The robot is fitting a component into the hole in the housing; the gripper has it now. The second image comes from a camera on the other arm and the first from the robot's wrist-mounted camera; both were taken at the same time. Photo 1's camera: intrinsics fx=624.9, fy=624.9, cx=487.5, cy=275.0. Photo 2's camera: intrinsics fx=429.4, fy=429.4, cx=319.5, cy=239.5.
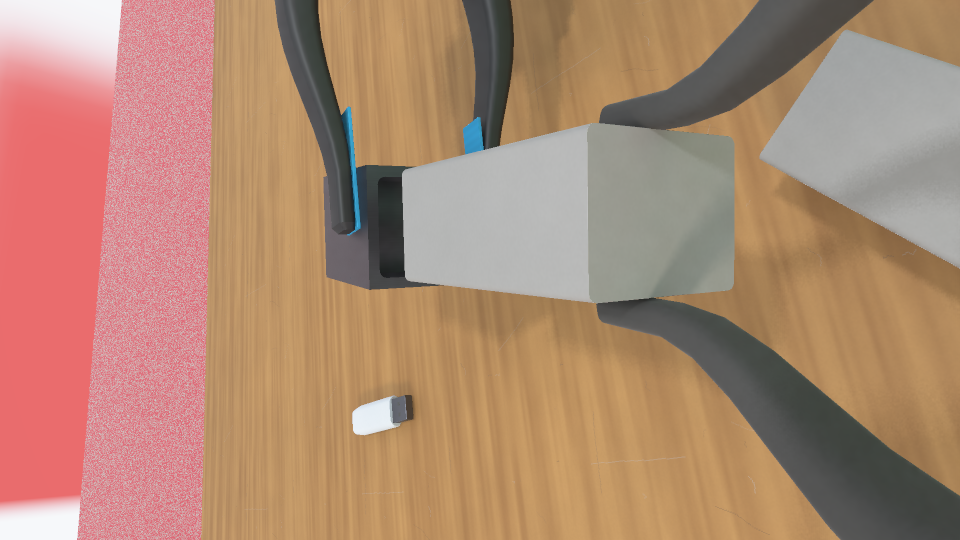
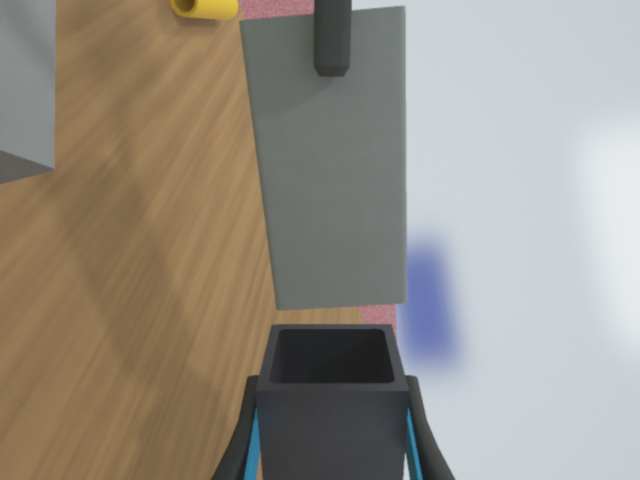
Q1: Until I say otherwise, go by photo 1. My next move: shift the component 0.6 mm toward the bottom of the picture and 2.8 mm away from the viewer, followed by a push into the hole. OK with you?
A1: Not yet. Swing the component's back end 3 deg toward the viewer, pivoting on its tip. Then make that move, and slide it straight in.

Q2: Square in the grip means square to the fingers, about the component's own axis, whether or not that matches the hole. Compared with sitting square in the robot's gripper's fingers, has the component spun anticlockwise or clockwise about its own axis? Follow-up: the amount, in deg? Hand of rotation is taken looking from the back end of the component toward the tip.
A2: 0 deg
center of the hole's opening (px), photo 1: [436, 227]
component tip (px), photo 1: [464, 224]
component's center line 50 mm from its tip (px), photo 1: [585, 218]
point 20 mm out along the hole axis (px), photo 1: [465, 227]
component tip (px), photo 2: [340, 283]
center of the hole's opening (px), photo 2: [331, 353]
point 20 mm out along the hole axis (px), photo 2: [331, 298]
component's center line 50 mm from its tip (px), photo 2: [328, 113]
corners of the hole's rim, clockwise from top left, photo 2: [279, 329], [383, 328], [396, 383], [268, 383]
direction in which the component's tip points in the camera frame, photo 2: [0.08, 0.93, 0.36]
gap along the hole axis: 25.4 mm
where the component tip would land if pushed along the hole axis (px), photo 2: [340, 354]
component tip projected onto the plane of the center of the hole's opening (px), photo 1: [428, 225]

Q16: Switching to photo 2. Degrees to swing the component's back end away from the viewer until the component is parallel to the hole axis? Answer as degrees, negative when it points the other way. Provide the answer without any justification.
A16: 1

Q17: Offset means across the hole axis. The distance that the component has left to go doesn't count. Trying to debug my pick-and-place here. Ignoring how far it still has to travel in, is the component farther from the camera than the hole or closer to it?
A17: Closer
